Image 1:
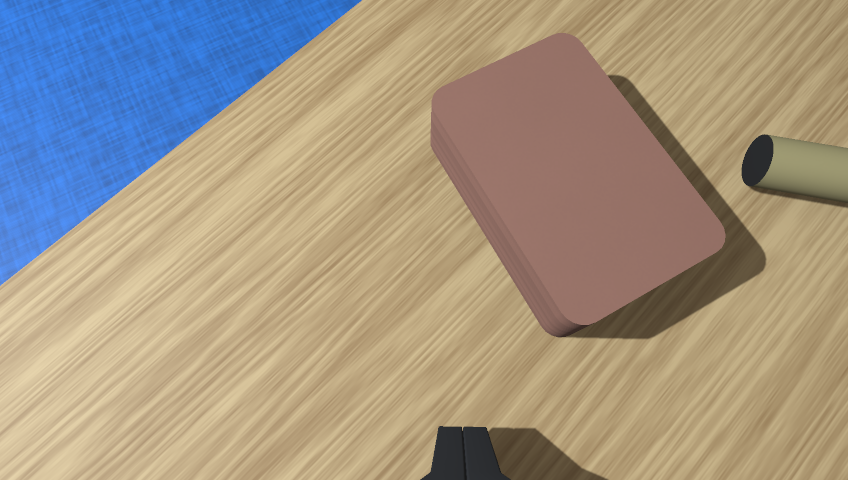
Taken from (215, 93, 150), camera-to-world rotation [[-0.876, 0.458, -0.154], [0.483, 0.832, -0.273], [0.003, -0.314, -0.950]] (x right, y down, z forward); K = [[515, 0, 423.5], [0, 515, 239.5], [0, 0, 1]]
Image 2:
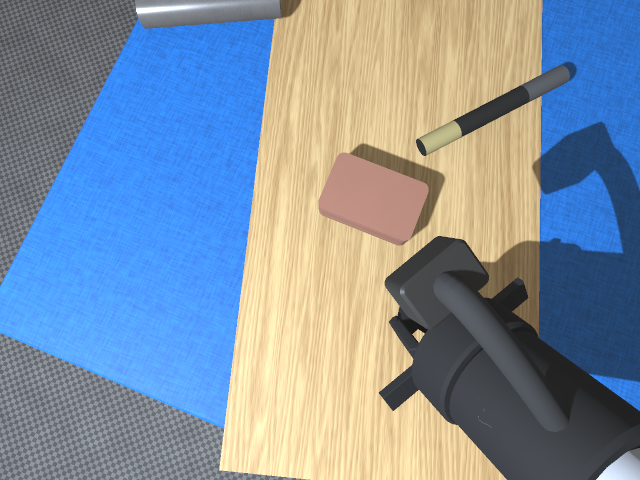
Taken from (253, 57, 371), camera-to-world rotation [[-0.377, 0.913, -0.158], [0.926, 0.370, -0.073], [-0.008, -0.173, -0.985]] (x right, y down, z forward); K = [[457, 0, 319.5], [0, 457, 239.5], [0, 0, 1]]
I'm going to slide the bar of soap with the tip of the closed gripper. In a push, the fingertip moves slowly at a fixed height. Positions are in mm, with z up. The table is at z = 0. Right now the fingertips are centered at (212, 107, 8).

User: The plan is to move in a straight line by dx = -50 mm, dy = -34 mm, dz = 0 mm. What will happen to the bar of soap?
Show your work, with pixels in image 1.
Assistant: The push goes from (460, 454) to (553, 250).
In image 1, it goes mostly up.
The center of mass is at (561, 182). Projected to the push's height, it's at (558, 186).
The push's line passes right of the center of mass.
Pushing up, right of the center of mass, turns it counterclockwise.
Answer: It slides, and turns counterclockwise by about 15° (seen from above).

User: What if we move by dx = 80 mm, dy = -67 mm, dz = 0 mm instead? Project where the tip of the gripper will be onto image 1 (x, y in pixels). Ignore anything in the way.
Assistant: (75, 370)

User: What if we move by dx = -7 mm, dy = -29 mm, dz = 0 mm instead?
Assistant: (428, 339)

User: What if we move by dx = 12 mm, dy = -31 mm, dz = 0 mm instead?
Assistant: (362, 368)

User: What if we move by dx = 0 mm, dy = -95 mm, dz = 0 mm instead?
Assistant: (303, 158)

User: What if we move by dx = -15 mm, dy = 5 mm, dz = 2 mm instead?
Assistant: (523, 441)
